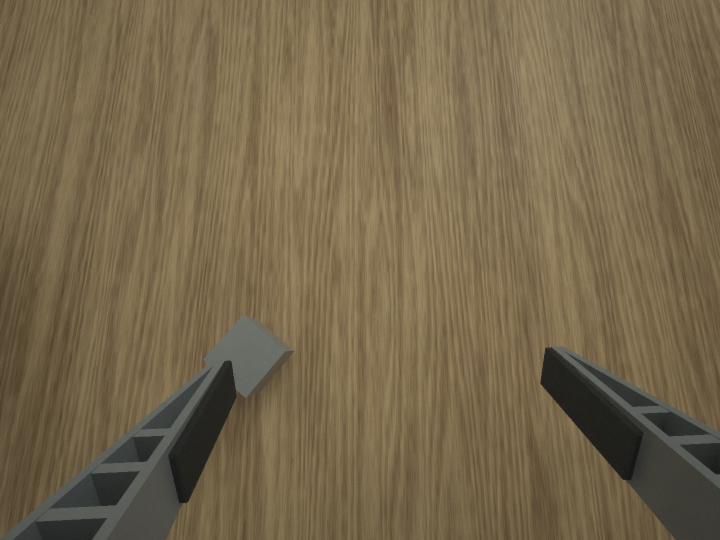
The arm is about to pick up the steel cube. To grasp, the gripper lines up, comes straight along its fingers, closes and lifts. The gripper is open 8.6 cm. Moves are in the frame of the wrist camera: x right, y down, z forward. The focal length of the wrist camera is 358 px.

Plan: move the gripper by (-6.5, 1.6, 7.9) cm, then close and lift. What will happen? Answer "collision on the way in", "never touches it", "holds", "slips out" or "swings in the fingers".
holds
